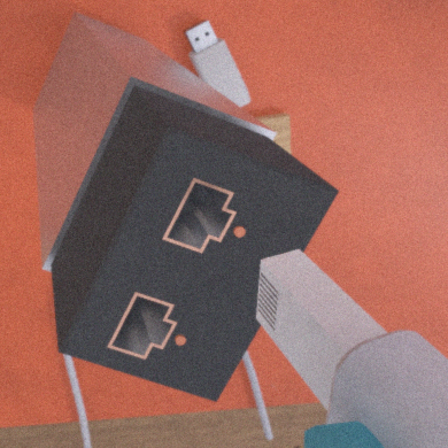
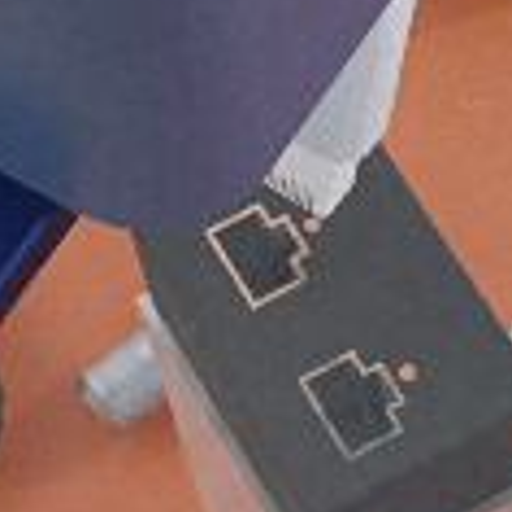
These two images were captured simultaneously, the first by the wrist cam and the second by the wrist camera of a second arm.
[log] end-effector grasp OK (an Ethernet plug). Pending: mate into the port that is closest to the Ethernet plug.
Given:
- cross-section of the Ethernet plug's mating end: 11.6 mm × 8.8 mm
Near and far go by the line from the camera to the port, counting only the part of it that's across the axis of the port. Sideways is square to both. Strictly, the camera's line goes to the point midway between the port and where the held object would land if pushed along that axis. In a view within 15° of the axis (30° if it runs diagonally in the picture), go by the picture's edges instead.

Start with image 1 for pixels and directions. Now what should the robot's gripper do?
Tilt the Ethernet plug's tail end 5° left and 10° toward the camera, pivoting on its tip. Roll it 28° clockwise, as seen from its tail end. Shift the Ethernet plug 4.1 mm left and 6.7 mm toward the camera. Then push it straight in.
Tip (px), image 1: [276, 283]
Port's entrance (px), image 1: [197, 216]
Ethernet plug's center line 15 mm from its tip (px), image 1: [369, 386]
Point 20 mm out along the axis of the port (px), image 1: [258, 307]
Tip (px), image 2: [300, 179]
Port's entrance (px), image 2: [256, 255]
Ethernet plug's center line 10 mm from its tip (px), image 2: [308, 132]
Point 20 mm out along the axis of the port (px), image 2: [239, 177]
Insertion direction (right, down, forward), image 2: [0.01, 0.37, 0.93]
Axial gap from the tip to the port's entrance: 12.6 mm
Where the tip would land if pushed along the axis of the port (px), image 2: [308, 228]
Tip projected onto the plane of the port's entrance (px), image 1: [235, 230]
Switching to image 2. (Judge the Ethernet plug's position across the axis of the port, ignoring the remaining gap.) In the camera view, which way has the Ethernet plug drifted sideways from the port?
To the right
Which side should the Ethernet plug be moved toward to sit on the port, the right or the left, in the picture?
left
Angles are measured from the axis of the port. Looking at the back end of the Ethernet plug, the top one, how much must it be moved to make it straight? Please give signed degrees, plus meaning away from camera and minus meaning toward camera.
-3°
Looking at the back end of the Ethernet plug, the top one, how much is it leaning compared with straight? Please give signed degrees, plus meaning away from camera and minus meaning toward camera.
+3°
